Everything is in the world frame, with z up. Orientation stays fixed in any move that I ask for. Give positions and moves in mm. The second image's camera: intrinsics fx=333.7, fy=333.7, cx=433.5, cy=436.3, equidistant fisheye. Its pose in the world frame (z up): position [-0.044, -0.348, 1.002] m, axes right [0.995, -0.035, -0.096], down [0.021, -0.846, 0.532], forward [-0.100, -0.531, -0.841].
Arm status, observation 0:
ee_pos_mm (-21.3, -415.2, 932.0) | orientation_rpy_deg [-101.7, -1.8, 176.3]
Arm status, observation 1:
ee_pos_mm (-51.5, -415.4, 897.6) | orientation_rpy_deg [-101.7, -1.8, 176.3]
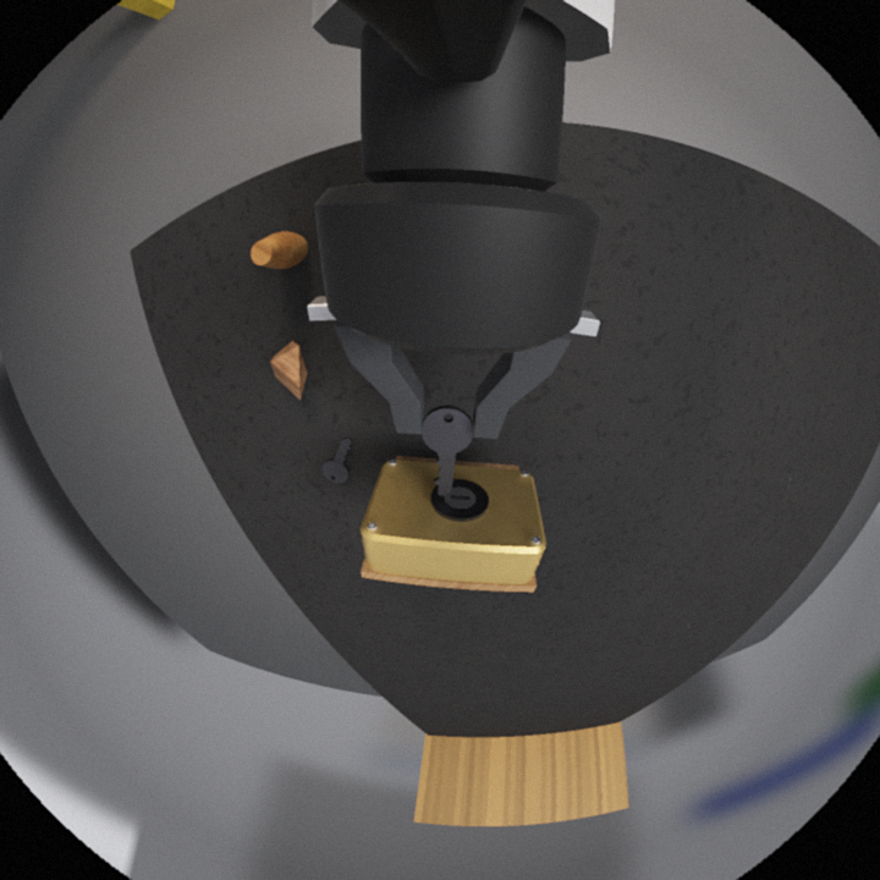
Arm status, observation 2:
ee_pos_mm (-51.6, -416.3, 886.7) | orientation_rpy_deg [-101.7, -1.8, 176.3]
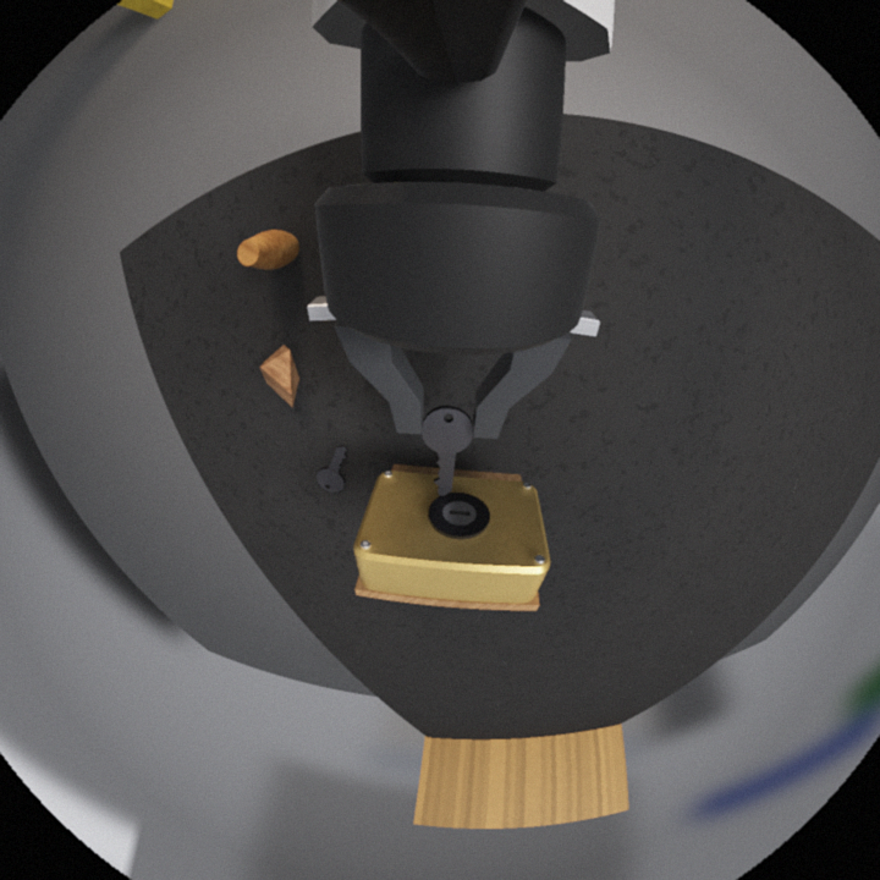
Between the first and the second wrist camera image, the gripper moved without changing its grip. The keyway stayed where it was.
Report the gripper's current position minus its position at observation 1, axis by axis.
(-0.1, -0.9, -10.9)
